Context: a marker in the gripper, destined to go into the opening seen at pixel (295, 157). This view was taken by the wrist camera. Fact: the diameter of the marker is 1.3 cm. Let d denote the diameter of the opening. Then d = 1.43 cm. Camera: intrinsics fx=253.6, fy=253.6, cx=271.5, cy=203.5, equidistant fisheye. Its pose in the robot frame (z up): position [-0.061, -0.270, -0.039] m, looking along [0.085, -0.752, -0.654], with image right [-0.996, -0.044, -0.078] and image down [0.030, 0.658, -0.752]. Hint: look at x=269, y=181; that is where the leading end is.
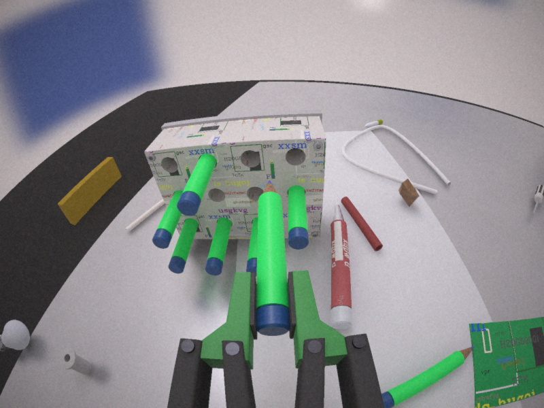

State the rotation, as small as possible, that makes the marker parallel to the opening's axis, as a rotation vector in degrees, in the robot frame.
[1, 0, -4]
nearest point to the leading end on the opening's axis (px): x=297, y=181
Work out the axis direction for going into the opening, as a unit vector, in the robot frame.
[0.00, -1.00, 0.00]
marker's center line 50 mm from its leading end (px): x=271, y=245
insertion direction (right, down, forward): [0.04, -0.66, 0.75]
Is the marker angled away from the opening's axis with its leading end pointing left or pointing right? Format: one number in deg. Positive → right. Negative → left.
-4
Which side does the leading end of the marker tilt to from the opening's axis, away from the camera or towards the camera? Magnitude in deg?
towards, 1°
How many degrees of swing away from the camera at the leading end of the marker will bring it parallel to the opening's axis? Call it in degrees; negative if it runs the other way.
1
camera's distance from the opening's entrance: 18.0 cm
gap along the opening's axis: 30 mm
